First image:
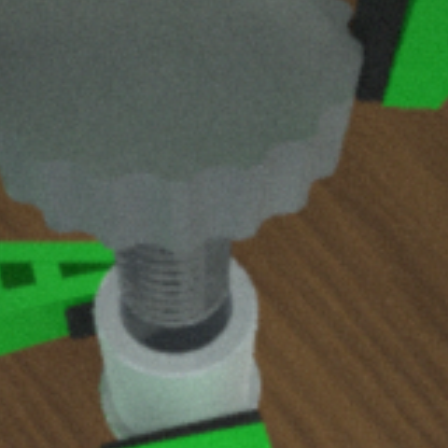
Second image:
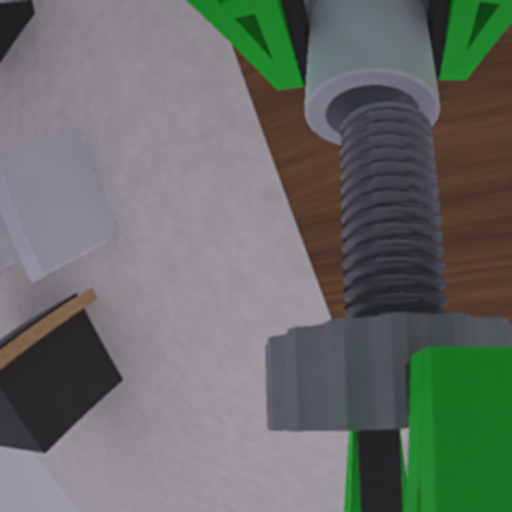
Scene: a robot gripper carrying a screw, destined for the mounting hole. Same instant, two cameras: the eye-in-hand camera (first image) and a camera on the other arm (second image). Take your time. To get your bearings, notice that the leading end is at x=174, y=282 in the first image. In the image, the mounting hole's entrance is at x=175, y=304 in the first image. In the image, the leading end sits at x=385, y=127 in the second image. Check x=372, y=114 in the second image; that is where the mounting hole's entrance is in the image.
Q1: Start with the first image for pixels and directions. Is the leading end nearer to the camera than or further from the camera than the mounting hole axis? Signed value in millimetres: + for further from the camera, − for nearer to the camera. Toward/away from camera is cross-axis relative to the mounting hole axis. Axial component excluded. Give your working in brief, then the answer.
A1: The first image: leading end at x=174, y=282, mounting hole at x=175, y=304
The second image: leading end at x=385, y=127, mounting hole at x=372, y=114
Let g be the gap along the axis, d the offset away from the first image's camera, and s the offset to the right in the first image
s ≈ 0.0 mm
In the first image it looks 2.5 mm out along the axis: 0.49 g + 0.87 d = 2.5
In the second image it looks 1.8 mm out along the axis: 0.78 g + 0.12 d + 0.62 s = 1.8
Solving: g = 2.0 mm, d = 1.7 mm
=> 1.7
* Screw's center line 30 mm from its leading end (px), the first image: x=164, y=100
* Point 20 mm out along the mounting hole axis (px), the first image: x=170, y=199
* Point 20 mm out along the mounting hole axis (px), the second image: x=378, y=250
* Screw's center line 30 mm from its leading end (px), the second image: x=398, y=354
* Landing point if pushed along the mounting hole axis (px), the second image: x=384, y=115
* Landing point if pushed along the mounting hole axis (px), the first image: x=174, y=292
